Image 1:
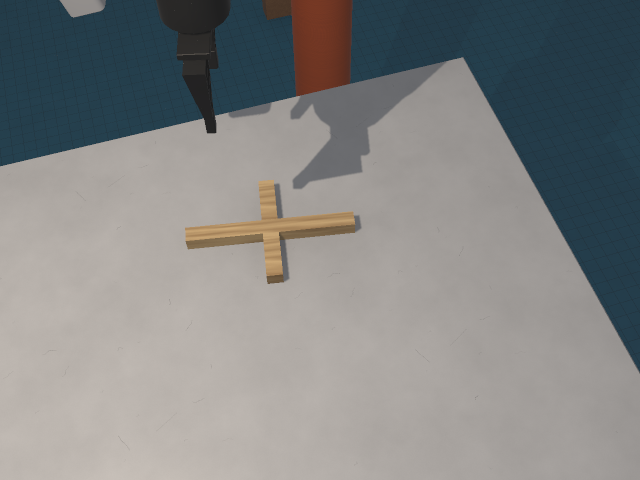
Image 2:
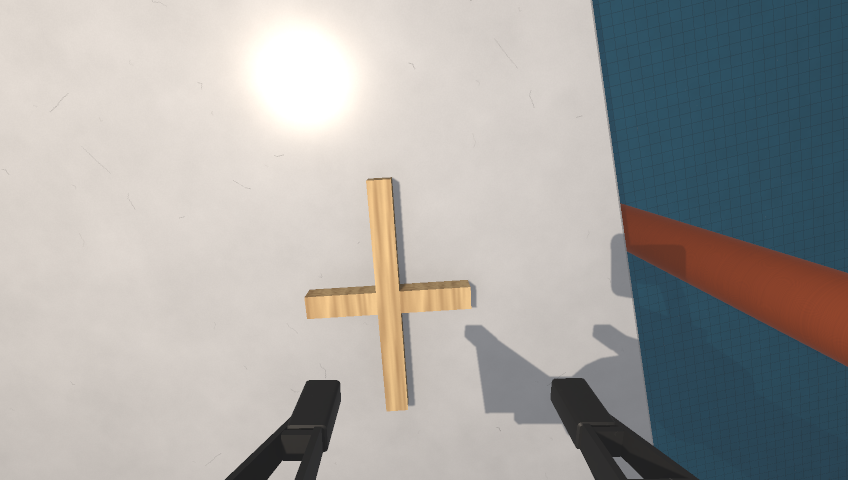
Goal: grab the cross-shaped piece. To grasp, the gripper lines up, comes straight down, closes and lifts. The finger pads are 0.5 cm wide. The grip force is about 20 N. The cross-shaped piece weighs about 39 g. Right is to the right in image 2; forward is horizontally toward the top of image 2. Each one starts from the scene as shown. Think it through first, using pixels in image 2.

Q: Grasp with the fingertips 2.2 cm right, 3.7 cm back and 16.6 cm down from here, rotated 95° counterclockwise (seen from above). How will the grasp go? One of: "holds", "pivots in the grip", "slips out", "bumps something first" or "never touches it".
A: Open fingertips: (455, 256) and (460, 339)
Their height above the table: 1.0 cm
Way in: clear.
The fingers overlap it by 0.6 cm from their tips.
Width at the pads: 1.5 cm
Once gripped, the pads press on it head-on.
Weight: about 39 g
Center of mass: (389, 299), 4.8 cm horizontally from the middle of where it's gripped
The pads can hold that.
Answer: holds

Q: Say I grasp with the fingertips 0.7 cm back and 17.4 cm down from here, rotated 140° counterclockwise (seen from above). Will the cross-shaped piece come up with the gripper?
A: Open fingertips: (392, 227) and (459, 282)
Their height above the table: 0.2 cm
Way in: a finger hits the cross-shaped piece at (393, 226).
Answer: No

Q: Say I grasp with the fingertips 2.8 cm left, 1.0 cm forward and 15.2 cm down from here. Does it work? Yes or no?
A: Open fingertips: (335, 239) and (432, 239)
Their height above the table: 2.4 cm
Way in: clear.
Between the pads: nothing. They close 0.9 cm short of it.
Answer: No

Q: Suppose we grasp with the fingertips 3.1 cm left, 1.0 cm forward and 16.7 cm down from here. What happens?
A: Open fingertips: (334, 233) and (426, 233)
Their height above the table: 0.9 cm
Way in: clear.
The fingers overlap it by 0.7 cm from their tips.
Width at the pads: 1.6 cm
Once gripped, the pads press on it about 5° from head-on.
Weight: about 39 g
Center of mass: (389, 299), 4.7 cm horizontally from the middle of where it's gripped
The pads can hold that.
Answer: It's held firmly, and lifts cleanly.

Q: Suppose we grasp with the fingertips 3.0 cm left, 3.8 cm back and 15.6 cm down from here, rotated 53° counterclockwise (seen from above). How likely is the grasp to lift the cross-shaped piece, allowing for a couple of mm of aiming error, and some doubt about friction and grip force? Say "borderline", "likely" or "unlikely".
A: Open fingertips: (357, 340) and (411, 271)
Their height above the table: 2.0 cm
Way in: clear.
Between the pads: nothing. They close 0.4 cm short of it.
Answer: unlikely
